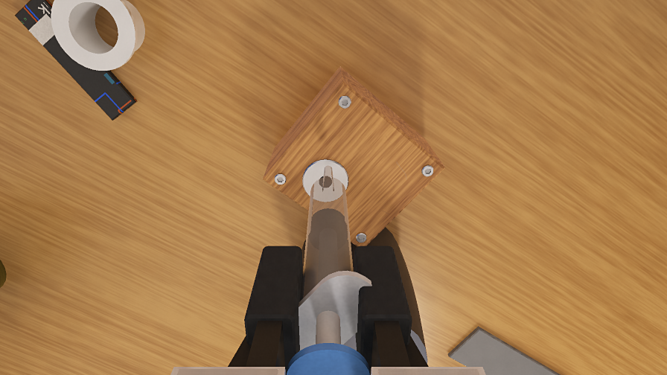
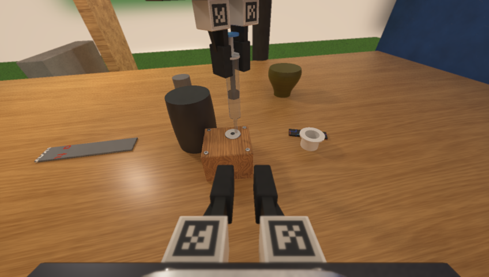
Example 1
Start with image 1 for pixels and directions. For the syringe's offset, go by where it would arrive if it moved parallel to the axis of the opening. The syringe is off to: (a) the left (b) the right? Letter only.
b

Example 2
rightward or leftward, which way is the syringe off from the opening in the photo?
rightward

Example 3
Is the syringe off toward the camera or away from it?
toward
